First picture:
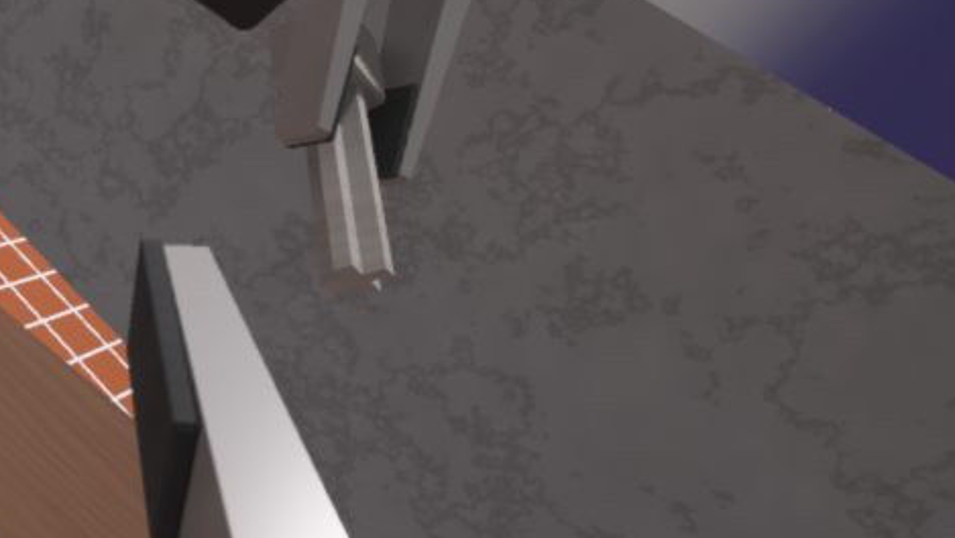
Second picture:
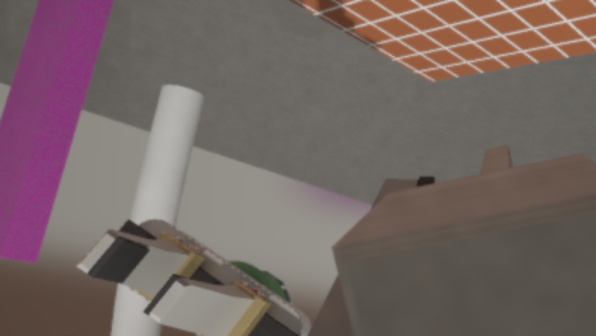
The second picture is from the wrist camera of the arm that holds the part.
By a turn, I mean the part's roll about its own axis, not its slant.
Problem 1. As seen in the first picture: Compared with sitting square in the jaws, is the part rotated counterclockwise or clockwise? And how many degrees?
clockwise, 14°
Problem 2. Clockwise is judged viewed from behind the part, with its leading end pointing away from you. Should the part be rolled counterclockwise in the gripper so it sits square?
no
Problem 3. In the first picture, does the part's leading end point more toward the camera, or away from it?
toward
